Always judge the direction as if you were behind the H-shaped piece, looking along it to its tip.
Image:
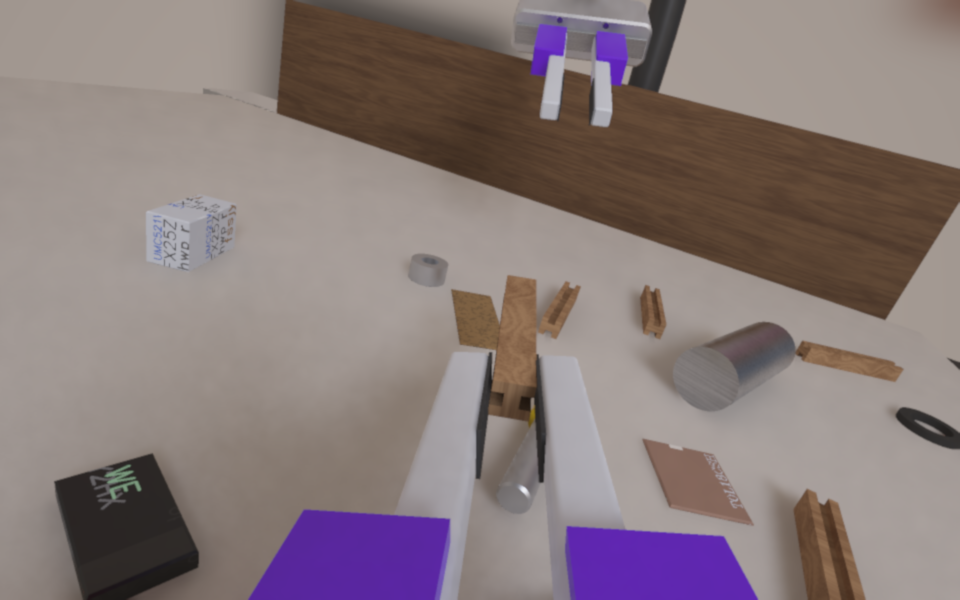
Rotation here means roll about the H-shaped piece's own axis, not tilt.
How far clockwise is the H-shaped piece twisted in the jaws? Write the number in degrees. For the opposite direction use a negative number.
8
